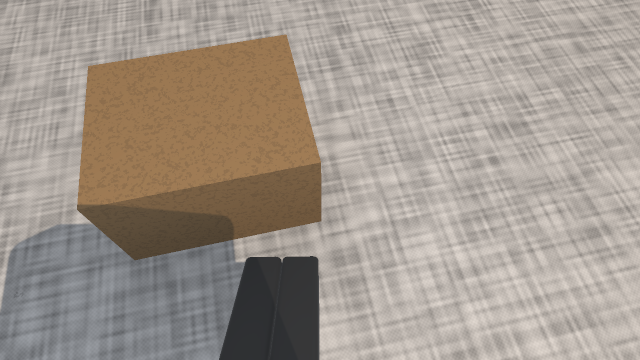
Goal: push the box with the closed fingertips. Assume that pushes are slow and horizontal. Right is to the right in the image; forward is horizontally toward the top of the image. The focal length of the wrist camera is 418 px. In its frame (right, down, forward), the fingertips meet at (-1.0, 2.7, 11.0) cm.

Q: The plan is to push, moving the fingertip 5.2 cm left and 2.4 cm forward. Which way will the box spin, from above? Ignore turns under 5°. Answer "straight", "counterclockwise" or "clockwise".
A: clockwise

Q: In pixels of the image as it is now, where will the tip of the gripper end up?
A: (109, 203)
